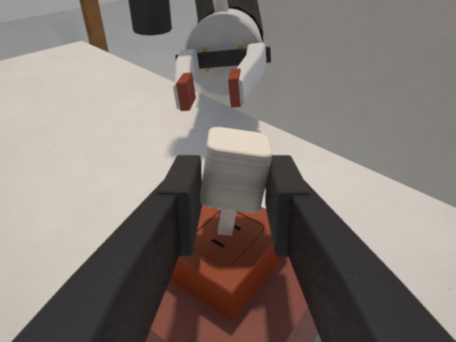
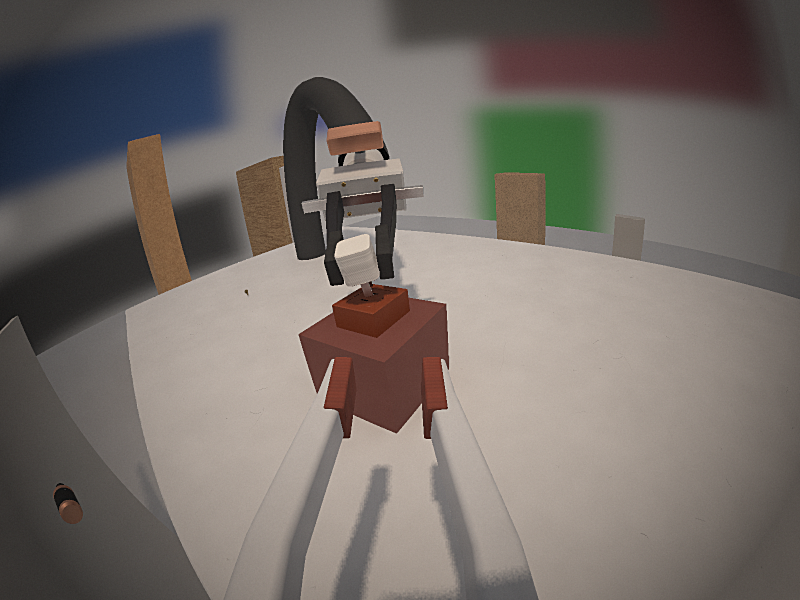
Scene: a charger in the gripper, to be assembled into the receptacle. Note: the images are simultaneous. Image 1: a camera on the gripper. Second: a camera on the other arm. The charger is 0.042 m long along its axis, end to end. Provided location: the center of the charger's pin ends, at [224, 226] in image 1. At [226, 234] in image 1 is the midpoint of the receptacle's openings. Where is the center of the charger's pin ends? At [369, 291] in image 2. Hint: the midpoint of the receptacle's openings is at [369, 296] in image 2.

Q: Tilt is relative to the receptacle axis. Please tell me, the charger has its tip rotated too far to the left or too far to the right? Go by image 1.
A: Too far to the left.

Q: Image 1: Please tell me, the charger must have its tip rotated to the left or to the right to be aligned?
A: To the right.

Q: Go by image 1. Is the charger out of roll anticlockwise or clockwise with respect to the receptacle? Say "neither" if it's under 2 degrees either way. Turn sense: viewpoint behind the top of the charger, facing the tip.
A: anticlockwise

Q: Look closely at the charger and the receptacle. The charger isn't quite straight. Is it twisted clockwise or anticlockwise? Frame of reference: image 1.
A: anticlockwise

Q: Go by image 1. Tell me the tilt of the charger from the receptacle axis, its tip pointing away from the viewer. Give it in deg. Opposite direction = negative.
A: -11.7

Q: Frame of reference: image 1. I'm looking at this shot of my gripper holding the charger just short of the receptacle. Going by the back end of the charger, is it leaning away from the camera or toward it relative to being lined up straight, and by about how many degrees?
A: Away from the camera, 11.7°

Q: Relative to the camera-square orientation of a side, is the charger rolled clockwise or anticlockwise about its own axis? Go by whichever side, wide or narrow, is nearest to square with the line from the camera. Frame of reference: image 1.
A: anticlockwise

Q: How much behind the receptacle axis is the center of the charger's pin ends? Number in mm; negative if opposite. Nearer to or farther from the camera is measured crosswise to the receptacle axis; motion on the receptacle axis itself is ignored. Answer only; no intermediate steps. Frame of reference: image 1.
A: 1

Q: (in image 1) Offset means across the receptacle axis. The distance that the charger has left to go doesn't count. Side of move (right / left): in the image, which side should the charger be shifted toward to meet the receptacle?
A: Right
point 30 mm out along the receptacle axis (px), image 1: [225, 183]
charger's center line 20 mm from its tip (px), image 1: [231, 187]
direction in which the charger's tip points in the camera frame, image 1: [-0.15, 0.89, 0.42]
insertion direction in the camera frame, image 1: [0.01, 0.80, 0.60]
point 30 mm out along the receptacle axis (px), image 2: [363, 260]
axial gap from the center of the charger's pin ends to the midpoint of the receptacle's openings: 5 mm
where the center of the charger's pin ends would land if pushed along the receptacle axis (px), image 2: [370, 297]
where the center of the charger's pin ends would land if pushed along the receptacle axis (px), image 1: [224, 233]
